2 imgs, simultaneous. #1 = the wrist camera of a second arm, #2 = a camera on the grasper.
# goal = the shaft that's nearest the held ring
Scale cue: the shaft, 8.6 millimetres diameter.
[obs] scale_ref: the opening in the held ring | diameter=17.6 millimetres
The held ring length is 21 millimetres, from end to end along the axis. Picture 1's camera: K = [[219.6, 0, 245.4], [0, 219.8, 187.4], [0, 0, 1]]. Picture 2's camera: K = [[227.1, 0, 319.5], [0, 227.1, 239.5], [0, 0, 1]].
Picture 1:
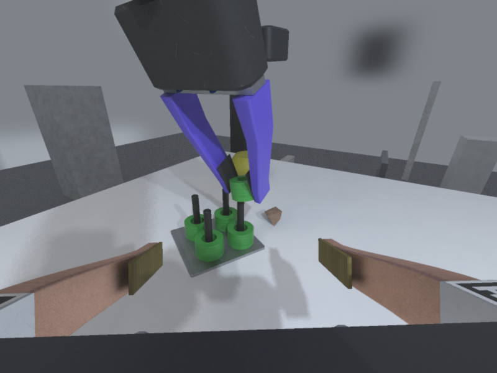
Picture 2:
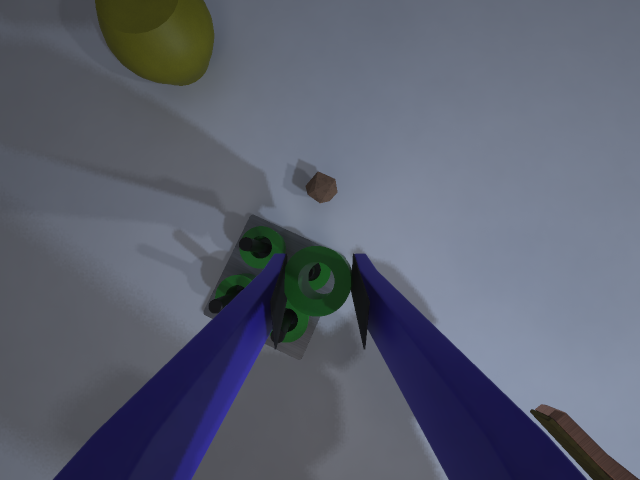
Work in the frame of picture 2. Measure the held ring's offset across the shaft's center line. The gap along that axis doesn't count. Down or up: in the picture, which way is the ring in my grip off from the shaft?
down

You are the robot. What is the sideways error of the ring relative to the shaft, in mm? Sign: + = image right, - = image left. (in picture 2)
+10.1 mm

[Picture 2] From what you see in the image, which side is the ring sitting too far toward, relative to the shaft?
The right

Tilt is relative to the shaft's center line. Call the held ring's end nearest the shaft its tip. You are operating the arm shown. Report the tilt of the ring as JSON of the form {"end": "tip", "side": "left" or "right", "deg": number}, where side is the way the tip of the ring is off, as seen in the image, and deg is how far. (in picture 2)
{"end": "tip", "side": "right", "deg": 11}
